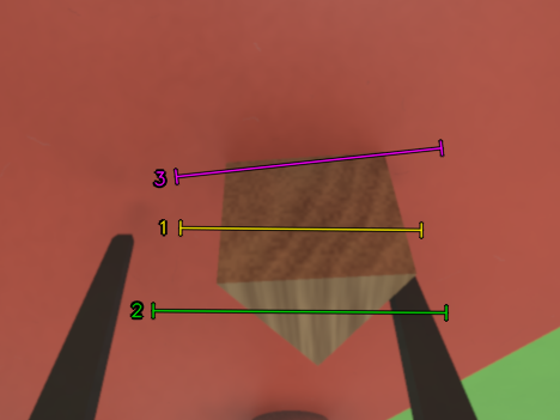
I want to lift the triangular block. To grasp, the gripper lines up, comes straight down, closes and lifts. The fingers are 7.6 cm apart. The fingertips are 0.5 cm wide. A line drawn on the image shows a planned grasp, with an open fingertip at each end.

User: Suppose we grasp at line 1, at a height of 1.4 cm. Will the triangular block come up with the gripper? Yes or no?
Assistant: Yes
